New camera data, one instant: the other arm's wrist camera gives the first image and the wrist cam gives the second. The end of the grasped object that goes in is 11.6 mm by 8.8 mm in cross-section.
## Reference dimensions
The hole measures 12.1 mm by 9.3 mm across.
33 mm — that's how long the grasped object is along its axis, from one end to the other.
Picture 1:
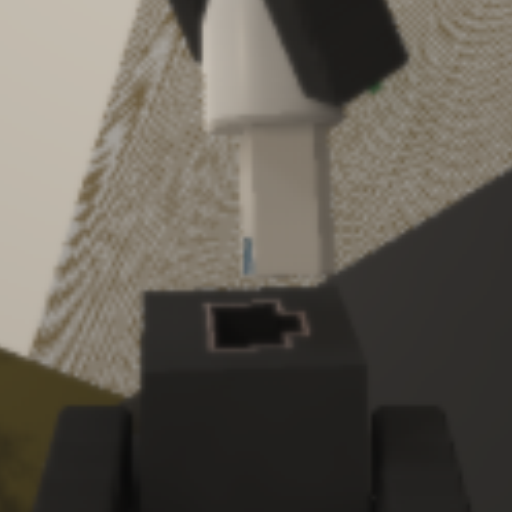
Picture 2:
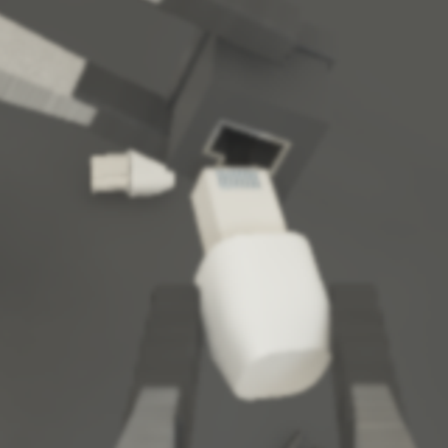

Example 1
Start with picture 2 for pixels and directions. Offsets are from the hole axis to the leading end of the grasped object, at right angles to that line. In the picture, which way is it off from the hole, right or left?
left
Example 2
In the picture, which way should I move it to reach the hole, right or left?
right
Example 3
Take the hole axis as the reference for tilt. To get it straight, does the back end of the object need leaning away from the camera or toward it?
Toward the camera
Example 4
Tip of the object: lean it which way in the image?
Right
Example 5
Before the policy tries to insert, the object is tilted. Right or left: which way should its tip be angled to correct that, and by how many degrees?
Right, 17 degrees
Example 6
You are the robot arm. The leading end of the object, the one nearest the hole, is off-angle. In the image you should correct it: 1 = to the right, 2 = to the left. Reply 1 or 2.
1
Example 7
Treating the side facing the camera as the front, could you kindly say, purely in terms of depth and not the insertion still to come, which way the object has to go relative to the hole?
Toward the front
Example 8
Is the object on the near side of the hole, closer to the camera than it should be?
No
